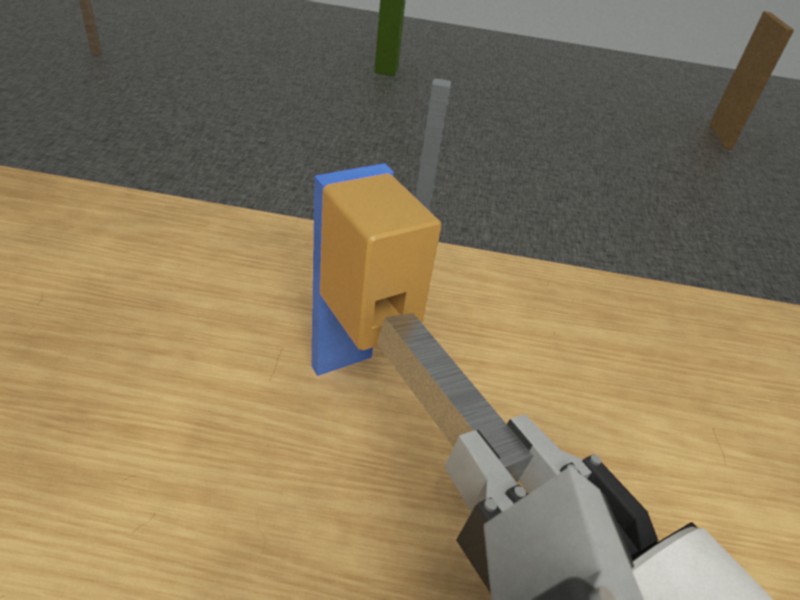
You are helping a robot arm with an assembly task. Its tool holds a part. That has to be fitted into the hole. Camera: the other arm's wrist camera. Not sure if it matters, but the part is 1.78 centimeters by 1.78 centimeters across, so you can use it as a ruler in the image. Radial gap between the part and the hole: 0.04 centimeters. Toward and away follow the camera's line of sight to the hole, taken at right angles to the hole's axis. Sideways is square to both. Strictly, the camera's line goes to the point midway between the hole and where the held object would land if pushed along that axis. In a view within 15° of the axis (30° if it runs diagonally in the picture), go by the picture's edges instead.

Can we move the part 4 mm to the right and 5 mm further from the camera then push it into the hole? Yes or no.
No. That move goes the wrong way. Roll the part 10 deg anticlockwise, as seen from its back end. Move the part 4 mm to the right and 5 mm nearer to the camera. Then push it straight in.

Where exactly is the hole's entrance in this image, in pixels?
(389, 310)

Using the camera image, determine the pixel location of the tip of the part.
(395, 327)

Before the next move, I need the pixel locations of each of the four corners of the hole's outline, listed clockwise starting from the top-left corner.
(375, 301), (406, 292), (402, 318), (373, 327)

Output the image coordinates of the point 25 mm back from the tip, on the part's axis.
(419, 359)

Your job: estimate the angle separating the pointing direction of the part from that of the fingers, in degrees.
0

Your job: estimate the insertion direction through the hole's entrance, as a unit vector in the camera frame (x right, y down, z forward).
[-0.50, -0.60, 0.62]

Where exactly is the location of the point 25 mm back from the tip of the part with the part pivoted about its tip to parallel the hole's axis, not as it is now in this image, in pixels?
(419, 359)

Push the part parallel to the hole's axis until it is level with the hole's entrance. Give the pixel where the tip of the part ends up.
(388, 319)
